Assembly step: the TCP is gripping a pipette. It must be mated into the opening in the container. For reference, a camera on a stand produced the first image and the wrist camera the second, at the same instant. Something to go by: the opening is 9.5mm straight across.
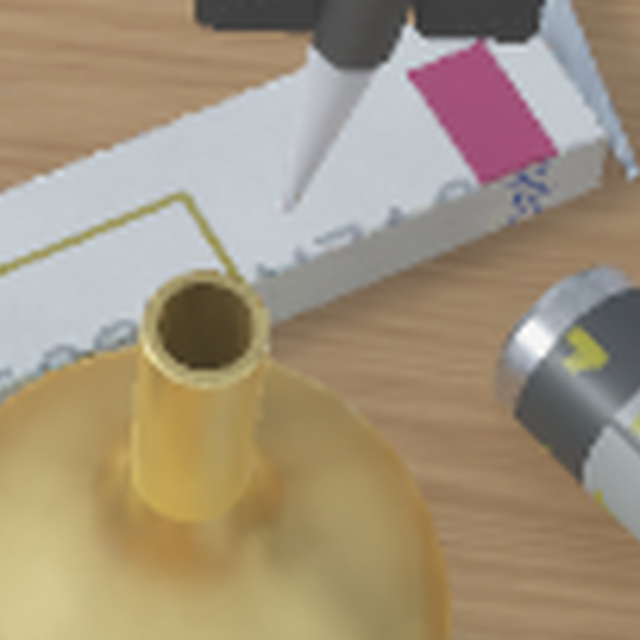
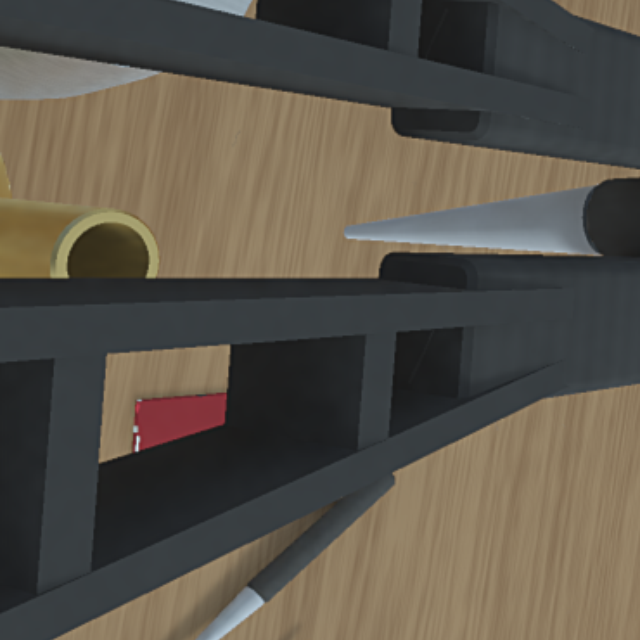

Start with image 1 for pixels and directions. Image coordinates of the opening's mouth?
(205, 326)
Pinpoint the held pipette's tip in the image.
(287, 205)
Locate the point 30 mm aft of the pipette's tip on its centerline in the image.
(346, 52)
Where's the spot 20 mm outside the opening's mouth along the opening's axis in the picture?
(215, 236)
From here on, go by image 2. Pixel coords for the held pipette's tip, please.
(348, 232)
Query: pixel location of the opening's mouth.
(109, 263)
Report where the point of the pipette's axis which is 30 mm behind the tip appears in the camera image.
(580, 220)
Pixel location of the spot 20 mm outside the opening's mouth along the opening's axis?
(231, 278)
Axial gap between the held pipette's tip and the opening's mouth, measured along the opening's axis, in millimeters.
33.2 mm
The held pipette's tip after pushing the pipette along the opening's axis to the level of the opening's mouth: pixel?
(139, 211)
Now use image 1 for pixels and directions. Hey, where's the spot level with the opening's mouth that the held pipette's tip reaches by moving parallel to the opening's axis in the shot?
(267, 358)
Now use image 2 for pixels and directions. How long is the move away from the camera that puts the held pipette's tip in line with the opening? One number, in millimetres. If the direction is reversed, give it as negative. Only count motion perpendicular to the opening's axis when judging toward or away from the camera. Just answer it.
-2.5
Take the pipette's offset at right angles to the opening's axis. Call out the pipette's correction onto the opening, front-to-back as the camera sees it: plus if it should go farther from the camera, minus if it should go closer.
-2.5 mm
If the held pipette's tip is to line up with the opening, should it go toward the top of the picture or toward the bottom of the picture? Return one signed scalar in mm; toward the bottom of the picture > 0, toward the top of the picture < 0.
6.3
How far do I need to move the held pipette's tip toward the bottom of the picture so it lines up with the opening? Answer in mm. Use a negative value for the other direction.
6.3
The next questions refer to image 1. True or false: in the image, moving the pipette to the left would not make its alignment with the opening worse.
True
